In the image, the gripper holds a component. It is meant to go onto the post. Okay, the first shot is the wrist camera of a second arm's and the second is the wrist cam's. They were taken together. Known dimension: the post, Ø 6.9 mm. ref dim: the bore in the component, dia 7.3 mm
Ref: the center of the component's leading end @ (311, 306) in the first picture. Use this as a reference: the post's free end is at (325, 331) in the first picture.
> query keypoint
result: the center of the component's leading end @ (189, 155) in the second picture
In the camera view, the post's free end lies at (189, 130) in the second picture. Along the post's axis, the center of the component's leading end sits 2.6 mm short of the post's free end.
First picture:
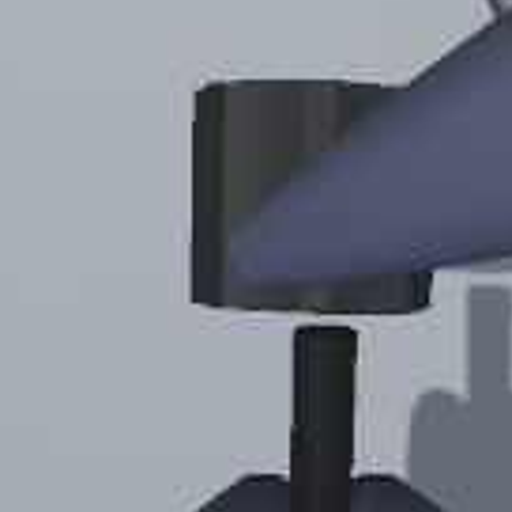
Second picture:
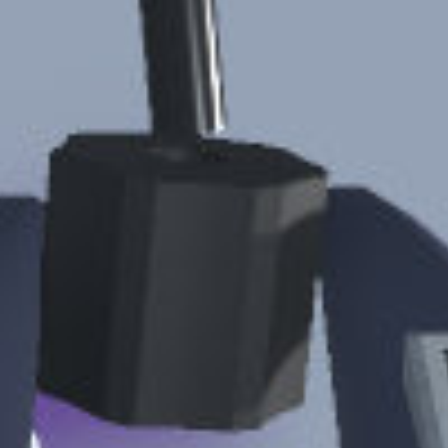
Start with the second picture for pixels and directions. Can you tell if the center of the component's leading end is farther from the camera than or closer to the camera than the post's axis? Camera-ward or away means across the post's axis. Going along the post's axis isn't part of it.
Farther
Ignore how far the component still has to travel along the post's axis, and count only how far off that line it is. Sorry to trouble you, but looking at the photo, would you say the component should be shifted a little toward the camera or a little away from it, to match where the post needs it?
toward
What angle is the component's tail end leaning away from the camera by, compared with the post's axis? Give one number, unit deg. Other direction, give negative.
0.7
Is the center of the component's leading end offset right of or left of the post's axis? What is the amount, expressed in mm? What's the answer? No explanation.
0 mm
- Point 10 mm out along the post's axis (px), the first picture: (327, 238)
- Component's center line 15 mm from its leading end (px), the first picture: (315, 162)
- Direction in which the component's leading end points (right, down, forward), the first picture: [-0.03, 0.99, 0.12]
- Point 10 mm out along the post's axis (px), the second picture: (199, 236)
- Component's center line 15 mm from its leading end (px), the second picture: (174, 311)
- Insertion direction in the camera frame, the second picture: [-0.09, -0.99, -0.13]
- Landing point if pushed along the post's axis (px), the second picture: (186, 127)
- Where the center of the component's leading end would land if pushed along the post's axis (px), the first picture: (310, 330)
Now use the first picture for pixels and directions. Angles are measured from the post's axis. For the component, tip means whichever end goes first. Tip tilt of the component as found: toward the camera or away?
As found, the tip is tilted 10.7° toward the camera.
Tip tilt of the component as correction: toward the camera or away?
As correction, the tip should be tilted 10.7° away from the camera.
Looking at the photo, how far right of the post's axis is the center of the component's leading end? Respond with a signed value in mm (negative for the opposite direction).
-2
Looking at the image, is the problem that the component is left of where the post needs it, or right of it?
It's left of it.
